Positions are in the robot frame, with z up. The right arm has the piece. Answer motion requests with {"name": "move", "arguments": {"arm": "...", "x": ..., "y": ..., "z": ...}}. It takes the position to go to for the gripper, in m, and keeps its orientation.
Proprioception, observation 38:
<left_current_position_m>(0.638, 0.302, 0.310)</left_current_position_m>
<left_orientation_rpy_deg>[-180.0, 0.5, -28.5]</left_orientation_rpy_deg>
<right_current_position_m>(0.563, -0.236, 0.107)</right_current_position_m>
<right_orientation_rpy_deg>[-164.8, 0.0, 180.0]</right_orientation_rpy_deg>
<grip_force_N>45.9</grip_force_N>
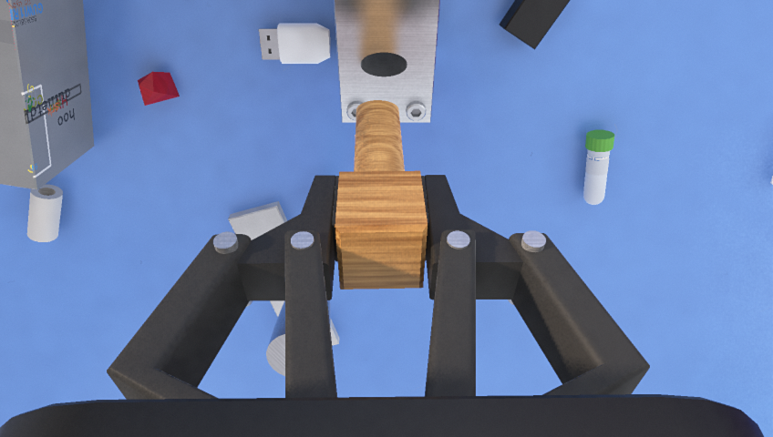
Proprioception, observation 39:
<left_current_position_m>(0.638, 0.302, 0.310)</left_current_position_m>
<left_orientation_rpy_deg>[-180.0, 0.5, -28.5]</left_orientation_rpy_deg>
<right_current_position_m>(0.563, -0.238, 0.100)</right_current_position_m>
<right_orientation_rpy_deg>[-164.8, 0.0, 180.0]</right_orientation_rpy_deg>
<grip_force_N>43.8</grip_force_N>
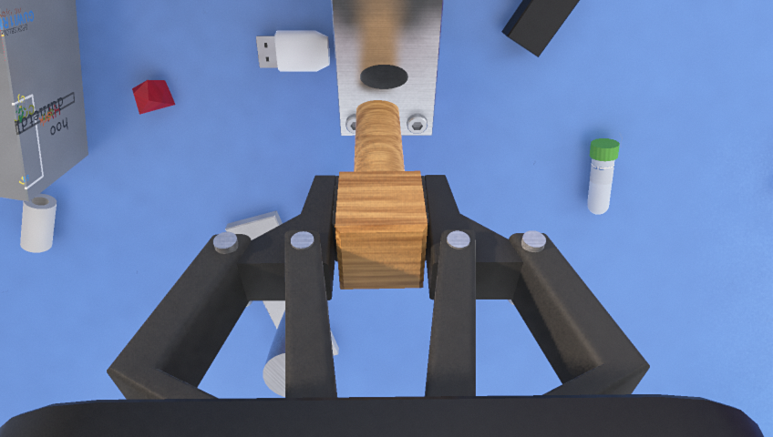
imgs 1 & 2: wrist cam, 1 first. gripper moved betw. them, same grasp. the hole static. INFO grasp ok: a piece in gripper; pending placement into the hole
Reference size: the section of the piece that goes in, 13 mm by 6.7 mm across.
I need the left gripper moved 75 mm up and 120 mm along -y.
{"name": "move", "arguments": {"arm": "left", "x": 0.638, "y": 0.182, "z": 0.385}}
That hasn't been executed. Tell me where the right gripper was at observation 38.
(0.563, -0.236, 0.107)
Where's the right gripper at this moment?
(0.563, -0.238, 0.100)
